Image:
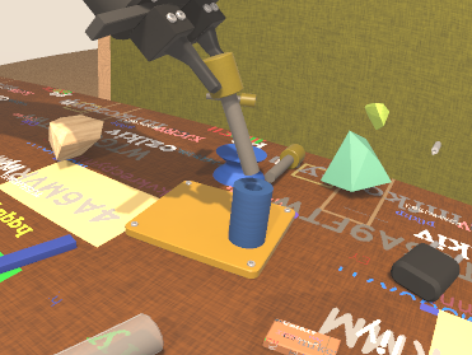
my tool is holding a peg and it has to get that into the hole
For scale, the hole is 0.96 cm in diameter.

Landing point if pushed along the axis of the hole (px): (250, 184)
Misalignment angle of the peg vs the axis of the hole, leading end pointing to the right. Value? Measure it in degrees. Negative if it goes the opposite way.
22
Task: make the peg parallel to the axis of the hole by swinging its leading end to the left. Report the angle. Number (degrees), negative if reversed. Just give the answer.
22
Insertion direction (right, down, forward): [-0.04, 0.89, 0.46]
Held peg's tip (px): (251, 172)
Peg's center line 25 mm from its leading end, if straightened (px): (256, 127)
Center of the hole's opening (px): (253, 186)
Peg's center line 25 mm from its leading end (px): (238, 129)
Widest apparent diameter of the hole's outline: 17 px
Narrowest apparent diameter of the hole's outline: 8 px
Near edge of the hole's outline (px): (253, 189)
